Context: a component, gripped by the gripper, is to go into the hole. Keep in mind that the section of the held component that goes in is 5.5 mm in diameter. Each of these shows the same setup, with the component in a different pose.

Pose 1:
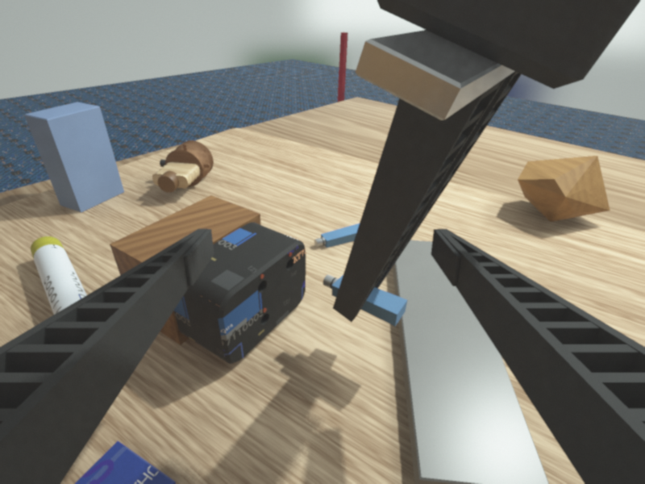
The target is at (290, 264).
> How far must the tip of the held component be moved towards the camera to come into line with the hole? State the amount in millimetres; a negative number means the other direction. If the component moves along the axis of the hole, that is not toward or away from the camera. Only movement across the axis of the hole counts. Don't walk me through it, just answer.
0

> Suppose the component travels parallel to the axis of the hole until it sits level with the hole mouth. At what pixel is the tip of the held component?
(290, 264)

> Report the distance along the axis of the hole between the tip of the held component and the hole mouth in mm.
20 mm

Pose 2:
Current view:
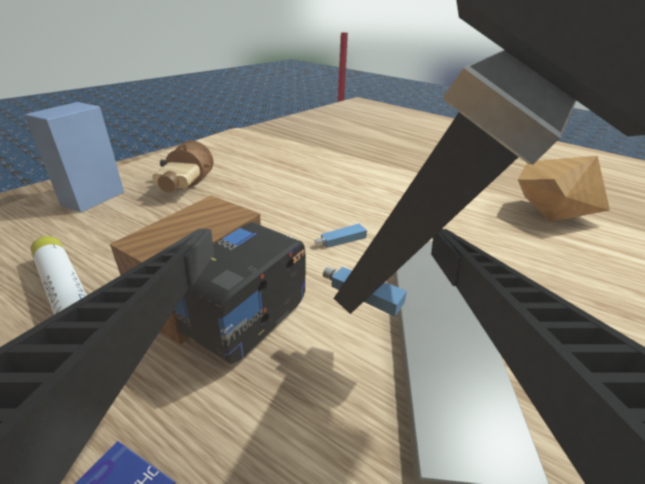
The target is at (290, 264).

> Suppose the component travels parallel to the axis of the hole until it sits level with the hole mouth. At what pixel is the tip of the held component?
(292, 257)

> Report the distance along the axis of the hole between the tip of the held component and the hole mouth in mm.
19 mm

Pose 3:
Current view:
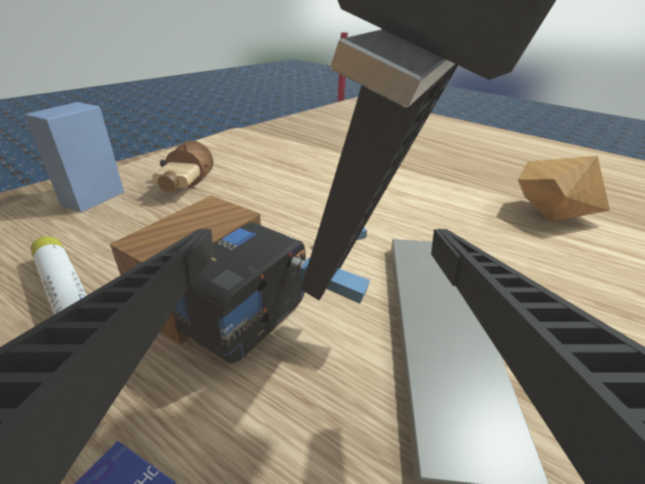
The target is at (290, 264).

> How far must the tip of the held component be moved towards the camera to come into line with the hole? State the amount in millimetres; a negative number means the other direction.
-1

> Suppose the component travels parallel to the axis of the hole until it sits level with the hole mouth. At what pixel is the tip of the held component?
(290, 261)

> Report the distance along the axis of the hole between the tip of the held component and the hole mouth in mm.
1 mm

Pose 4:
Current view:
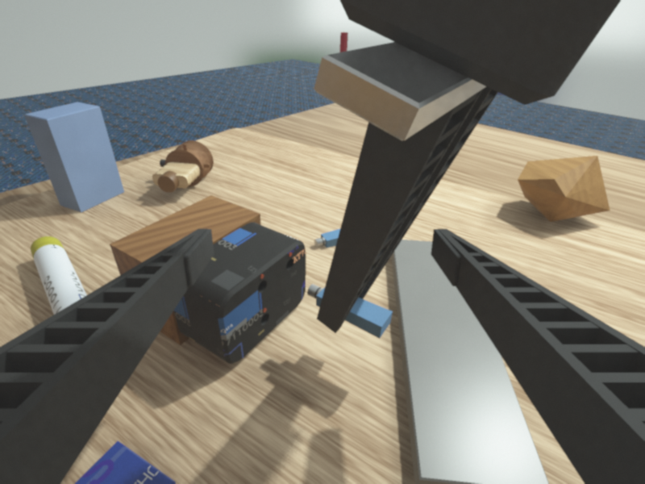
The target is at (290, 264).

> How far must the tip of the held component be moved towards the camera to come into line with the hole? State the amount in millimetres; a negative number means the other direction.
-4

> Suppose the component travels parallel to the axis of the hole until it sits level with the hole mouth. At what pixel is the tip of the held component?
(279, 275)

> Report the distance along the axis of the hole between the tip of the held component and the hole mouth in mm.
17 mm

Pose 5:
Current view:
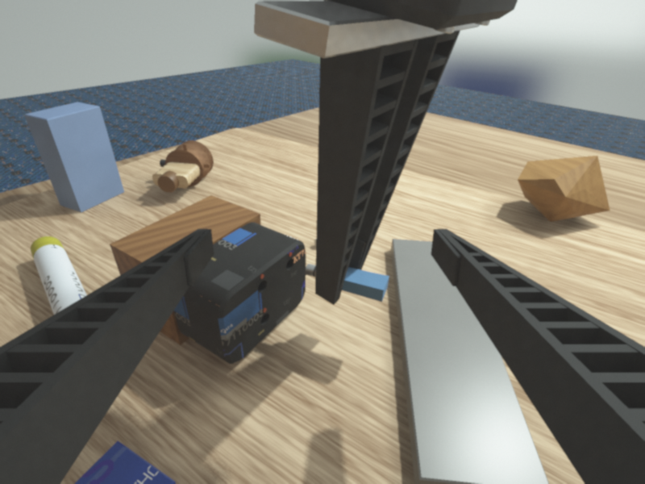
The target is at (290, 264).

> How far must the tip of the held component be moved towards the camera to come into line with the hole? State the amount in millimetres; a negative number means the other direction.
-1

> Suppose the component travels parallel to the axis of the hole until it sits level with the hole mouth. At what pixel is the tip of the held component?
(289, 261)

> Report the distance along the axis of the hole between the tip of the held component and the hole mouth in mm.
10 mm

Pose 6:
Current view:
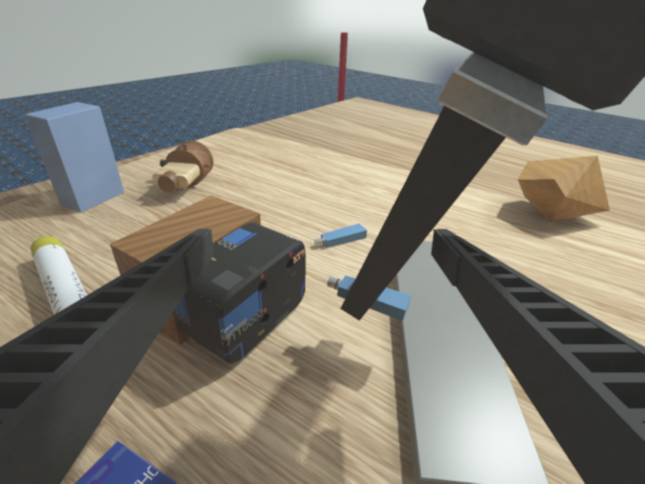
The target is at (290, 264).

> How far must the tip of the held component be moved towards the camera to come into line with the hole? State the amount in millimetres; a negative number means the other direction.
4

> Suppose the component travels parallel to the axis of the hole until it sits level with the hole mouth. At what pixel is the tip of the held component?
(293, 265)

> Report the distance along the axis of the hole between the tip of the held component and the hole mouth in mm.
21 mm

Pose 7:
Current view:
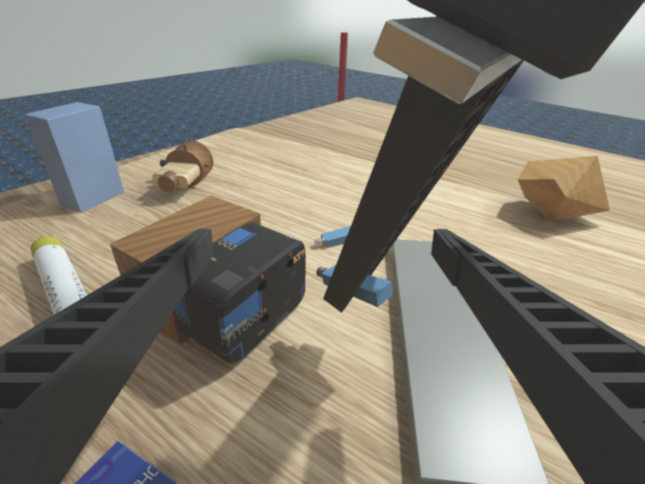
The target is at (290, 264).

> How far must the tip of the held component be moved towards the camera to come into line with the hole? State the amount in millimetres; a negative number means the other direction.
3

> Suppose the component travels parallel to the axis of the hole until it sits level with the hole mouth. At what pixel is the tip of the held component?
(295, 260)

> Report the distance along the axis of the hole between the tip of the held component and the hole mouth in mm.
15 mm

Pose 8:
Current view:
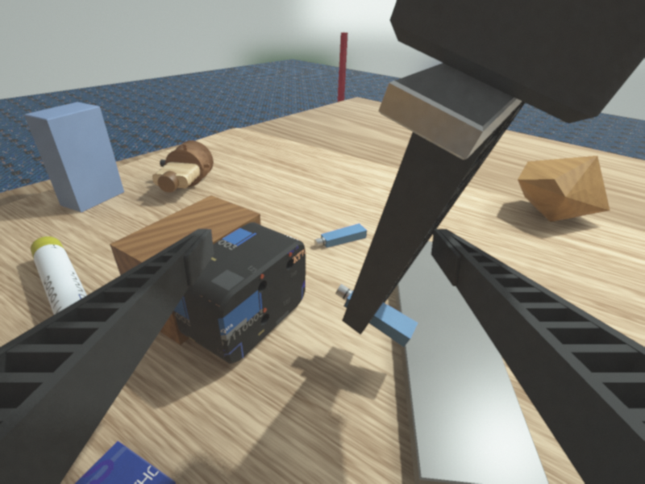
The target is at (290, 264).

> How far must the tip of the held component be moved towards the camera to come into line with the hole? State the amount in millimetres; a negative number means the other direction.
1

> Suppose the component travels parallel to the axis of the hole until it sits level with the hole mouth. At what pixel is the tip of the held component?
(290, 267)

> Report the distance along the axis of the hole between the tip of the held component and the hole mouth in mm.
27 mm
